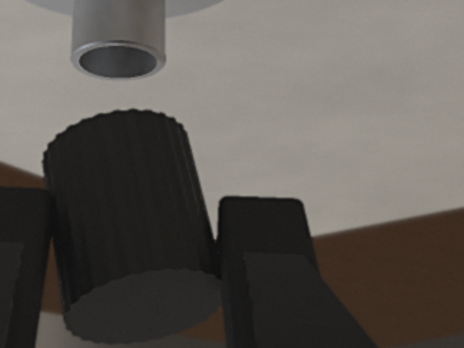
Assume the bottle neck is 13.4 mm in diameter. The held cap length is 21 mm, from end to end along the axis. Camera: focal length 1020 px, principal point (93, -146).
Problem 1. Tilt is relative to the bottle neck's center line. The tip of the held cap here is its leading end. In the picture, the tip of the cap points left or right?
left
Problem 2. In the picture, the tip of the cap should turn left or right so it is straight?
right
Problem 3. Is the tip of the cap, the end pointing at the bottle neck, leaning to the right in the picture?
No
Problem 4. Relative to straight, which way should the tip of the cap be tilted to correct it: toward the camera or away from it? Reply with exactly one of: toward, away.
toward
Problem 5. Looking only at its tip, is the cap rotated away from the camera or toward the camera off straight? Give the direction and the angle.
Away from the camera, 11°
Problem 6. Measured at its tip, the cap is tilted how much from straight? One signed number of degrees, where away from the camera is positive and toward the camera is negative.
+11°
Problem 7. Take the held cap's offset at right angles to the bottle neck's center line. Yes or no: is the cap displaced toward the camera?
Yes
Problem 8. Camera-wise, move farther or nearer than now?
Farther
